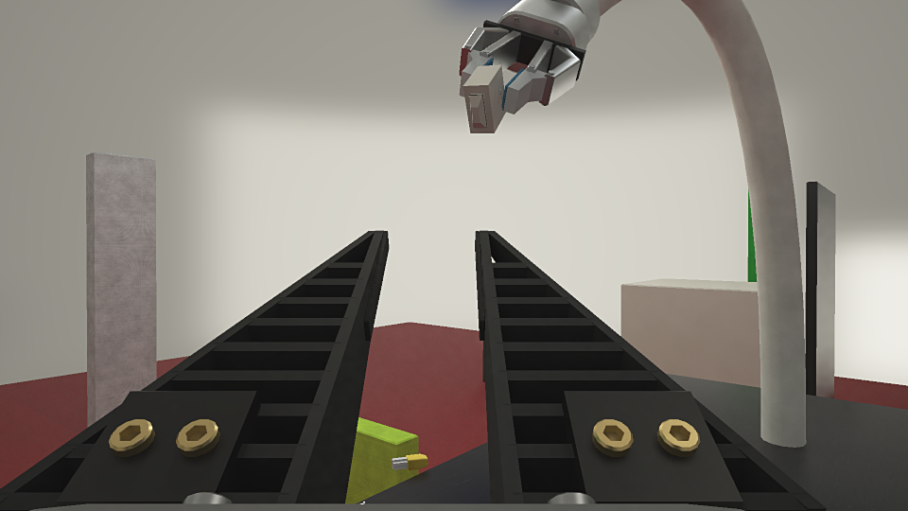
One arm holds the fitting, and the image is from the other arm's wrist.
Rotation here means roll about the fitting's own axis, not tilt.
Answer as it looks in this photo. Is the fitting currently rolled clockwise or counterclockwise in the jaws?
counterclockwise
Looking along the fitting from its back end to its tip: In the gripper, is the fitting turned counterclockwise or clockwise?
clockwise
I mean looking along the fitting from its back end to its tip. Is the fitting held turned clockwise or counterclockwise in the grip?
clockwise
